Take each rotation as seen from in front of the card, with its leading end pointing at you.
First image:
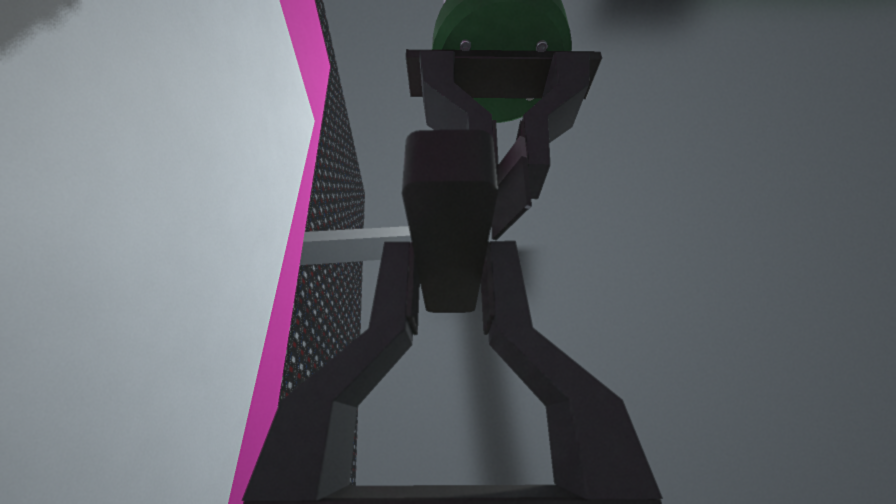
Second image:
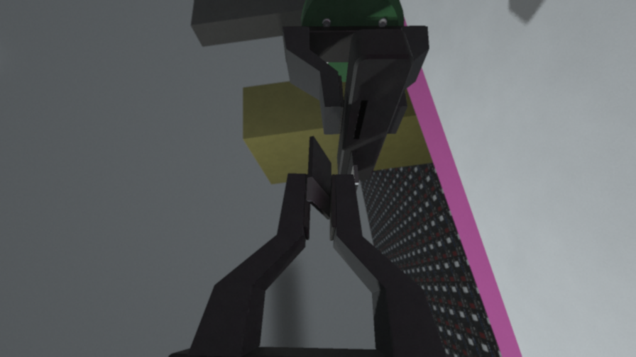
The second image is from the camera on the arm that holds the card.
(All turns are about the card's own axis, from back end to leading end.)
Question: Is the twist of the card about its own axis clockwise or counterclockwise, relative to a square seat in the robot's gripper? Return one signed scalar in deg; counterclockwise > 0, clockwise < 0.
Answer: -22

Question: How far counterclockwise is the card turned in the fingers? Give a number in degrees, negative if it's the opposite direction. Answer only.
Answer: -22
